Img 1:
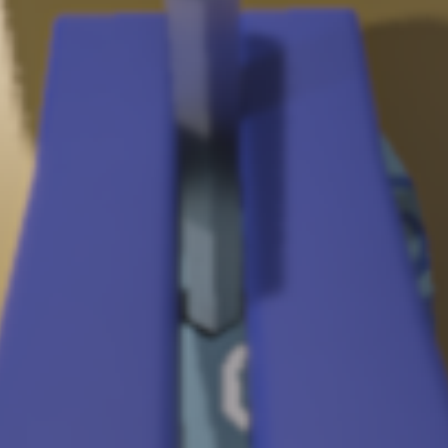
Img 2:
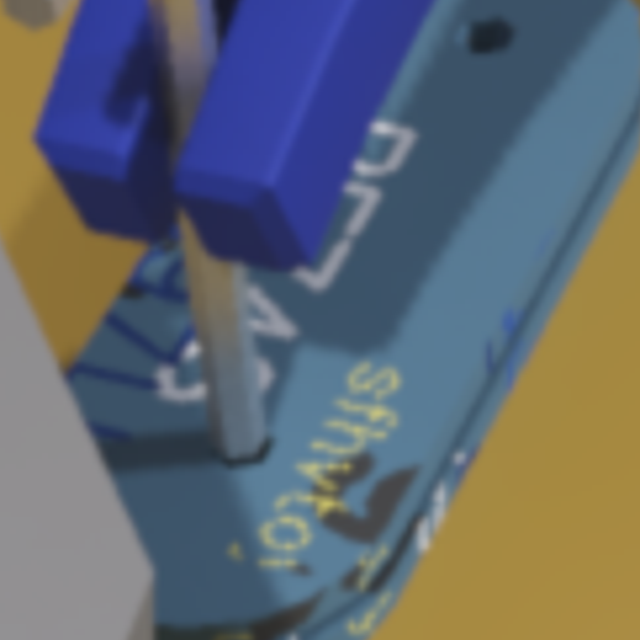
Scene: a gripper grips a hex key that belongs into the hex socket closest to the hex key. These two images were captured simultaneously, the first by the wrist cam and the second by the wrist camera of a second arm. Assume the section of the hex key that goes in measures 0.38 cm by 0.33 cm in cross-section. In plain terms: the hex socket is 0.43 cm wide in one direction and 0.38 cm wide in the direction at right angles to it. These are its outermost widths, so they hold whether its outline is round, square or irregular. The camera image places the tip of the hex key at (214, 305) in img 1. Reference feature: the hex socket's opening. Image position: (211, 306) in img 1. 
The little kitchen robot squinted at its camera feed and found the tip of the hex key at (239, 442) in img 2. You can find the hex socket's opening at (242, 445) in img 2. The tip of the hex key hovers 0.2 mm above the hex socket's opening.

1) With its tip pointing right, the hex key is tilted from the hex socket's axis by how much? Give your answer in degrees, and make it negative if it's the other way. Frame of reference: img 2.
-0.1
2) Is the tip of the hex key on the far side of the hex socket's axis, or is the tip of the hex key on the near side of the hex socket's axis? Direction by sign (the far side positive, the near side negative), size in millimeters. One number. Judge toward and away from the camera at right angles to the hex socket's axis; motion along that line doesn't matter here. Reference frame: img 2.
0
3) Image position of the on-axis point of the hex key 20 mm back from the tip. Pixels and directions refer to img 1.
(210, 194)
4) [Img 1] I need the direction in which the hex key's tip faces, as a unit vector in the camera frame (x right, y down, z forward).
[0.03, 0.45, 0.89]
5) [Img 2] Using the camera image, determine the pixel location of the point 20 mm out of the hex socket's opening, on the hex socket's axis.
(211, 216)
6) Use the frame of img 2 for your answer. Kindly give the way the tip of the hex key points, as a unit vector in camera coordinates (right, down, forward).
[0.13, 0.74, 0.66]
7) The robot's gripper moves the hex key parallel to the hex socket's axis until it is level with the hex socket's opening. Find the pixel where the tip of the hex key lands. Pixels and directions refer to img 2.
(239, 443)
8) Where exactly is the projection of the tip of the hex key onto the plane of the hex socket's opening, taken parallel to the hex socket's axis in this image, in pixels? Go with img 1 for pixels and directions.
(214, 306)
